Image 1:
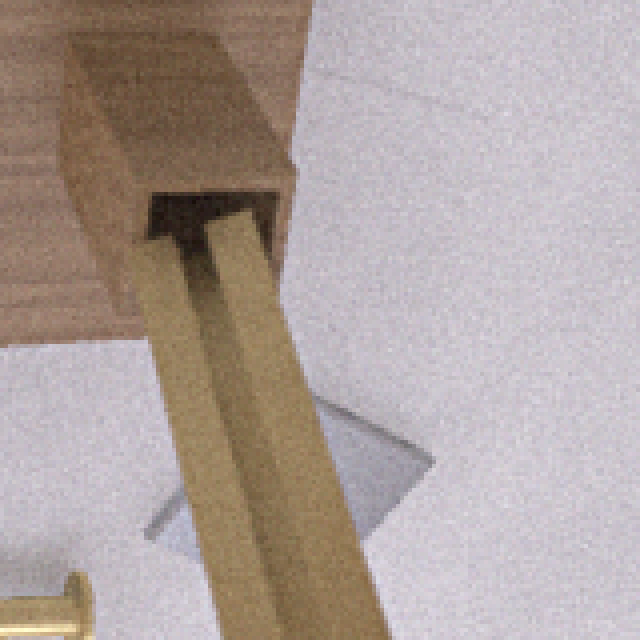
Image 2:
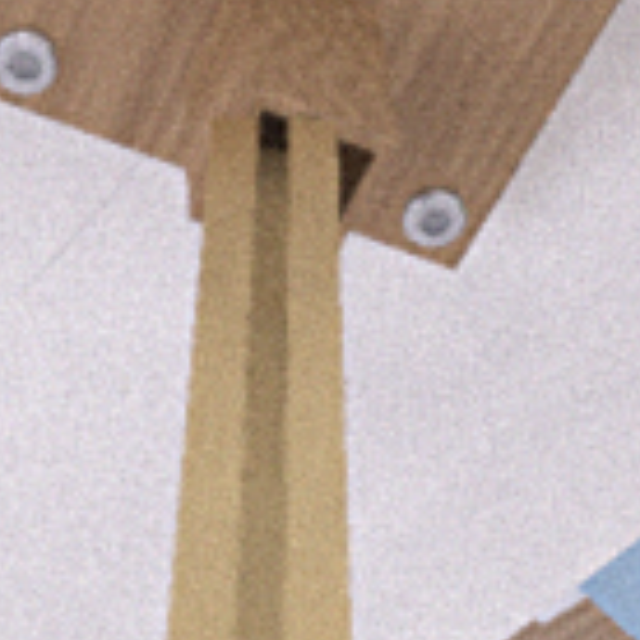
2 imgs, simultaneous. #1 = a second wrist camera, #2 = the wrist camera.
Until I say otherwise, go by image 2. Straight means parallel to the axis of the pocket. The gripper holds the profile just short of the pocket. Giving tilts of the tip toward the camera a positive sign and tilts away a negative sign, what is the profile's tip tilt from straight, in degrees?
-6°
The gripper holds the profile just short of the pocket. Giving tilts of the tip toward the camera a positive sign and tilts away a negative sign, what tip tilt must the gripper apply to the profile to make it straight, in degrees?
+6°
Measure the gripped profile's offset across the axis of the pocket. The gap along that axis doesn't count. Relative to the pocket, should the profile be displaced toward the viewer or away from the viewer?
Away from the viewer
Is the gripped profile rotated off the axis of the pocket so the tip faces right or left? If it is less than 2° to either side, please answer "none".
right
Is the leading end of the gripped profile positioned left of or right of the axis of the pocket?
left
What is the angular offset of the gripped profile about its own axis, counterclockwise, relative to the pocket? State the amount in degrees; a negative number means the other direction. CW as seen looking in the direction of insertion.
23
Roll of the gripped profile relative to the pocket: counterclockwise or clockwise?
counterclockwise
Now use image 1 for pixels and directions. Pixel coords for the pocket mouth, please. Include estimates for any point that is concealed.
(209, 247)
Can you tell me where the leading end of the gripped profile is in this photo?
(205, 276)
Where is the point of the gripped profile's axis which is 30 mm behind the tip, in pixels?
(284, 549)
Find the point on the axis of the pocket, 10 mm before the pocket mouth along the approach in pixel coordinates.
(244, 318)
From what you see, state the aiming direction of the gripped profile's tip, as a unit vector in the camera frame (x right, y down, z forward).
[-0.29, -0.67, 0.69]
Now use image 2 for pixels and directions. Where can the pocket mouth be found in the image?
(292, 183)
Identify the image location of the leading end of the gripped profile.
(271, 177)
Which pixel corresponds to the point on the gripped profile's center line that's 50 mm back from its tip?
(261, 512)
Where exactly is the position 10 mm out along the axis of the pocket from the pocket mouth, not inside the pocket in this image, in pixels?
(298, 248)
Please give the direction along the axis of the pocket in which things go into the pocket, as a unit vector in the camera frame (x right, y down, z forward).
[0.02, -0.70, 0.72]
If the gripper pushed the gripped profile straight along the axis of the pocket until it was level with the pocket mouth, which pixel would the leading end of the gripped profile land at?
(271, 171)
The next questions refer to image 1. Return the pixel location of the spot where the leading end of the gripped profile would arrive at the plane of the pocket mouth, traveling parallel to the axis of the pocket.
(202, 270)
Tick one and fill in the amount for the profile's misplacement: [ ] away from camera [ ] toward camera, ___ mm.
Away from camera, 1.7 mm
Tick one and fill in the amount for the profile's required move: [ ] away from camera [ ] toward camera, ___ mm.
Toward camera, 1.7 mm
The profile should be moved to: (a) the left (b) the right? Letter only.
b
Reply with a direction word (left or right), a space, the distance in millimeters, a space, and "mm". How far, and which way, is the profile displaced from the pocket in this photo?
left 1.3 mm
